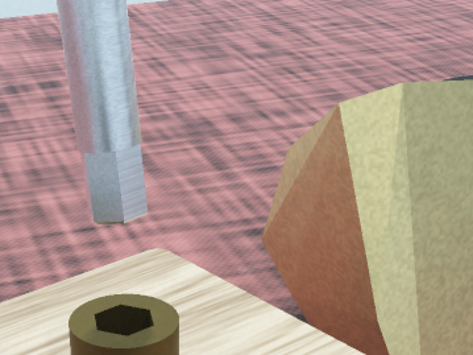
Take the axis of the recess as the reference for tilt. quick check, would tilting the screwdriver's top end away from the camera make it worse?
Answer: yes
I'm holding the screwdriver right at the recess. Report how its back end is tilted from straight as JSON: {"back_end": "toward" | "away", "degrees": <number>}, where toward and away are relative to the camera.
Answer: {"back_end": "away", "degrees": 7}
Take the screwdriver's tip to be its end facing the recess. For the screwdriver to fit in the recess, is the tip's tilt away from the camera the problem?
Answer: No
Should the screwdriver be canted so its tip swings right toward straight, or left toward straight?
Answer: Left
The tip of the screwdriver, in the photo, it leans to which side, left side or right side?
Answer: right
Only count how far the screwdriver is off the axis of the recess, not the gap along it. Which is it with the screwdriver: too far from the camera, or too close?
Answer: Too far from the camera, 2 mm.
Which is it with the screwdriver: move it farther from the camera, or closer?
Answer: Move it closer to the camera, 2 mm.
